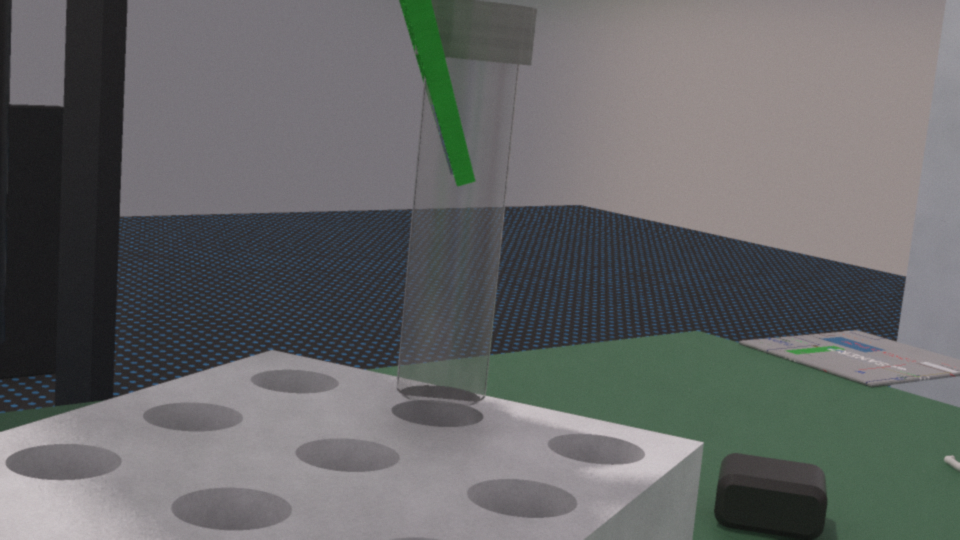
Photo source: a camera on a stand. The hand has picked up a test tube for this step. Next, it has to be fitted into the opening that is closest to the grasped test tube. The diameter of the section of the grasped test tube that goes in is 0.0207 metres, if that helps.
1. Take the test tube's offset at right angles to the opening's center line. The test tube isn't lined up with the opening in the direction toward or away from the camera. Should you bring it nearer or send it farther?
Farther

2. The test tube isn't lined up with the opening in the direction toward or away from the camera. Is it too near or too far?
Too near
